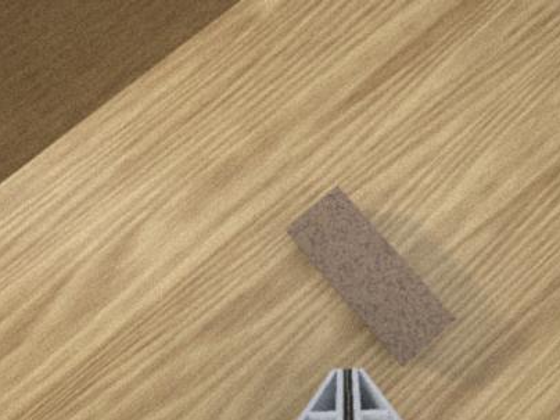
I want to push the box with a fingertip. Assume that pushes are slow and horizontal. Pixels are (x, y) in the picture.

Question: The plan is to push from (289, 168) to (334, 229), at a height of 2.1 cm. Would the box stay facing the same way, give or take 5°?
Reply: Yes.
